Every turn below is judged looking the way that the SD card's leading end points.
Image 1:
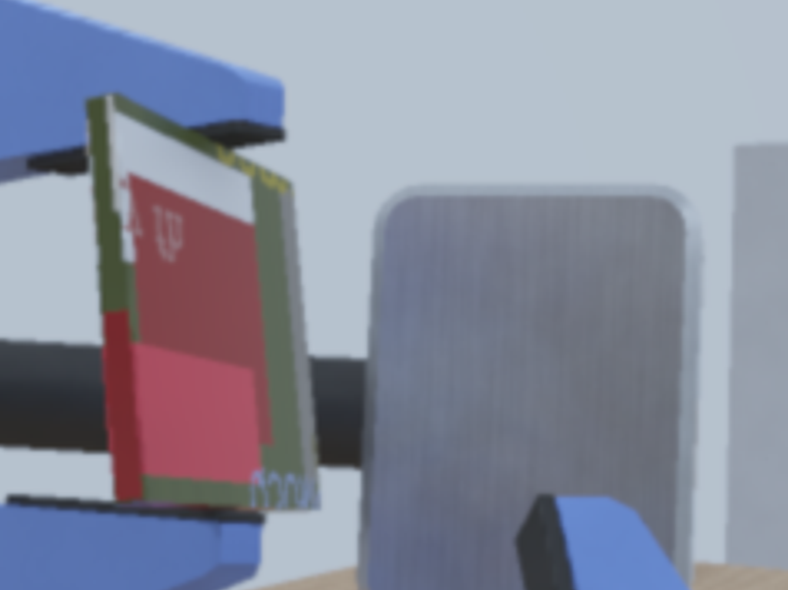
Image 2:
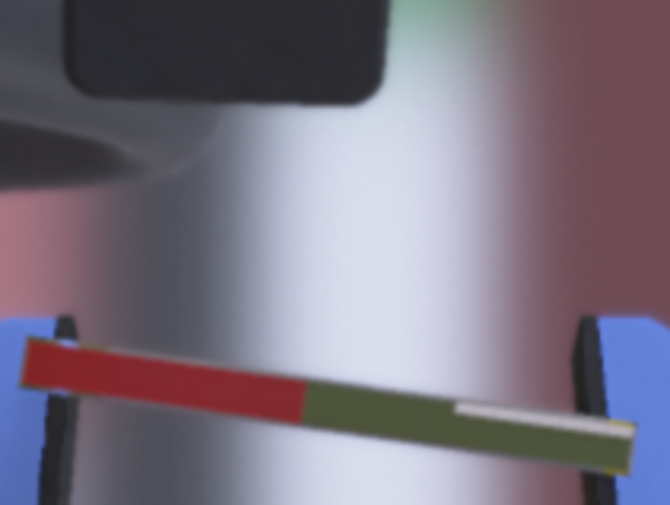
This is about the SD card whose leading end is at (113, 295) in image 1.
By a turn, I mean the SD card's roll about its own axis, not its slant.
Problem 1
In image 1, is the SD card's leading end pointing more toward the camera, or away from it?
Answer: toward

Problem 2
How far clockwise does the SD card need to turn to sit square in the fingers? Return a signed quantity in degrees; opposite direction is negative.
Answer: -8

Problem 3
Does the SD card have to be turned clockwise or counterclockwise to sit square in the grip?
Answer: counterclockwise
